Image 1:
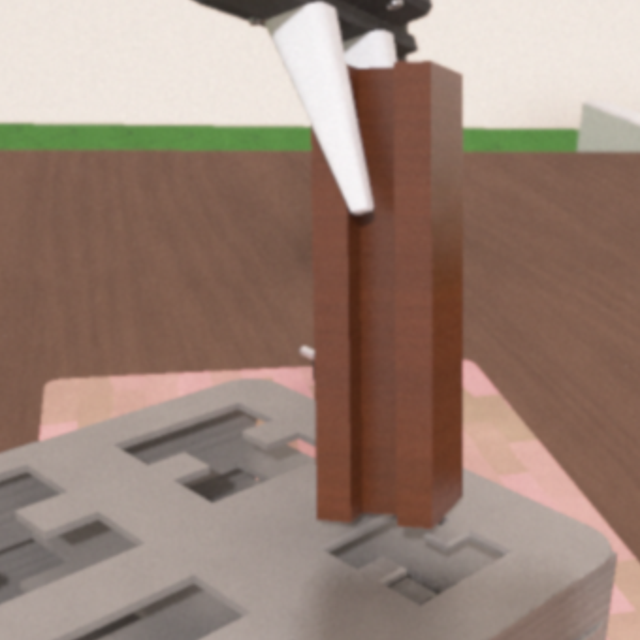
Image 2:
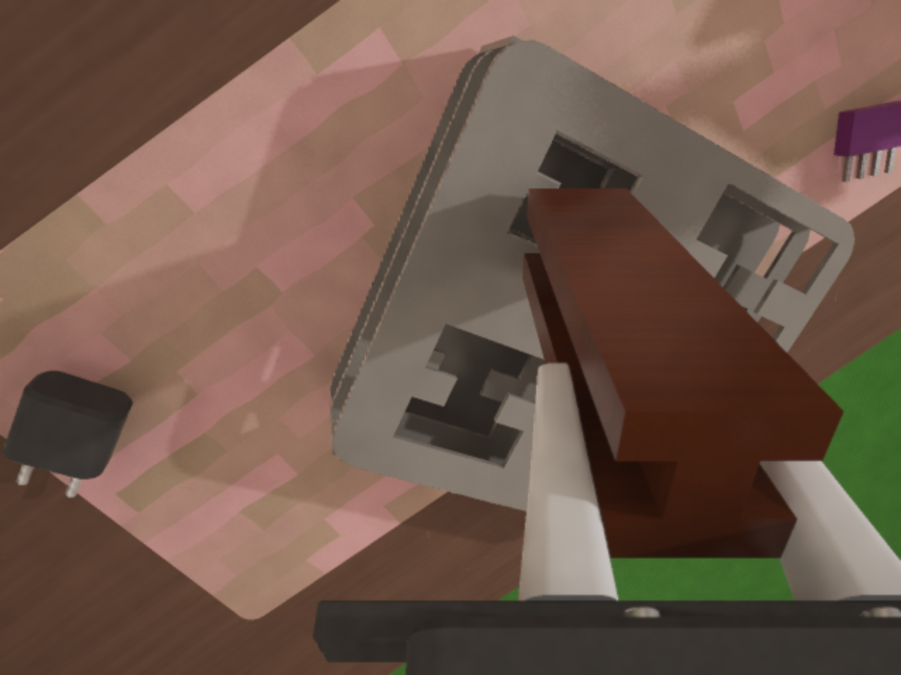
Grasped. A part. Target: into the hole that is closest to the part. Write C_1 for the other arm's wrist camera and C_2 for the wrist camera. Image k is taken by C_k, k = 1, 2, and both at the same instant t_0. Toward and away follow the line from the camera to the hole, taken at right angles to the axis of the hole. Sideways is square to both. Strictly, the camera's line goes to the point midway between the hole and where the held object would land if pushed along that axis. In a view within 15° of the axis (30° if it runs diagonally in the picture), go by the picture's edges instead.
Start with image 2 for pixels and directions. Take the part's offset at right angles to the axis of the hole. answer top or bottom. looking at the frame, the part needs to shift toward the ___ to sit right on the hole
top
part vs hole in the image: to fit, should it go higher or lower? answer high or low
high
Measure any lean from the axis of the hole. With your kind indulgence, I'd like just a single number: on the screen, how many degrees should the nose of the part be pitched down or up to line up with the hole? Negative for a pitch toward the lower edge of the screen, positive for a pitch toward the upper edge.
-12°
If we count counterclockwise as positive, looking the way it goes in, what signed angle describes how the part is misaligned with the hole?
26°
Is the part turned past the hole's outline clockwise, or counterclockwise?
counterclockwise
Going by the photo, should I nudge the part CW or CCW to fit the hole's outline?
Nudge it 26° CW.
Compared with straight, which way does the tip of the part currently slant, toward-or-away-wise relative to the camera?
Away from the camera
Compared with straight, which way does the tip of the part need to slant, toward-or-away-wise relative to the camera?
Toward the camera
